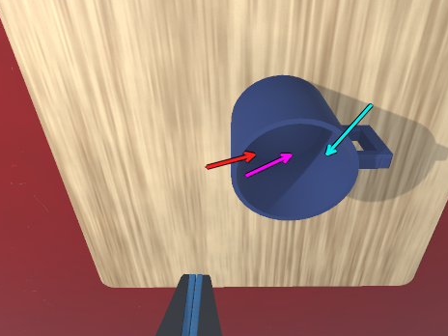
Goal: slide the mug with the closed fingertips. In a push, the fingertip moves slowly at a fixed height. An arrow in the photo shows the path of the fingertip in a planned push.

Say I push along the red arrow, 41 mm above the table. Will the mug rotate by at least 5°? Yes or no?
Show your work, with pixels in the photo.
The push goes from (207, 167) to (253, 154).
In the photo, it goes mostly right.
The center of mass is at (291, 139). Projected to the push's height, it's at (293, 146).
The push's line passes through the center of mass.
Pushing right, through the center of mass, slides it with almost no turn.
Answer: No
